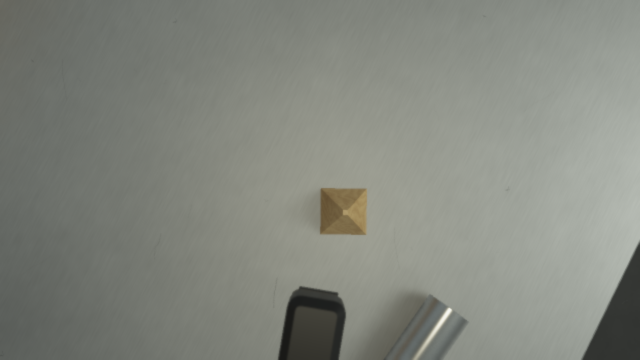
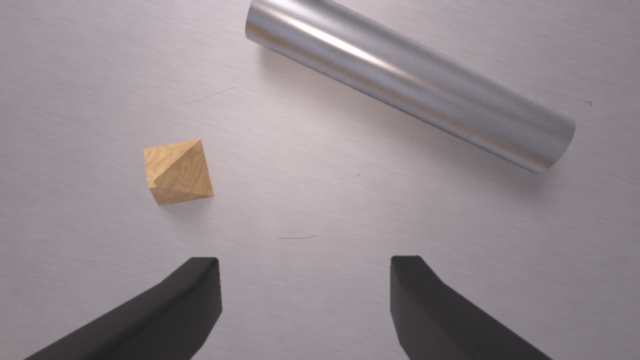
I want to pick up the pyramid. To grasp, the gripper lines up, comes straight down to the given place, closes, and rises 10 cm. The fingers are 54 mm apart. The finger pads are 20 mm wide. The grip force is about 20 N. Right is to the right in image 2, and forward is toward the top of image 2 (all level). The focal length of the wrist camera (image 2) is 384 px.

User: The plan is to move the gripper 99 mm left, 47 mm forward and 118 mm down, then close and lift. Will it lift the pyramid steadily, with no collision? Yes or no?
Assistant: No

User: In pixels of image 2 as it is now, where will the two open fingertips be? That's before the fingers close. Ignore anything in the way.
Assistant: (113, 125) and (200, 123)

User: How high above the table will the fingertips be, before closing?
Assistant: 23 mm

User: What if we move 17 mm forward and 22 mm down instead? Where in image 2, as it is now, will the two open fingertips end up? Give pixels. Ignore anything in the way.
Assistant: (235, 216) and (382, 214)

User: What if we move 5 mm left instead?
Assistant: (206, 285) and (375, 284)
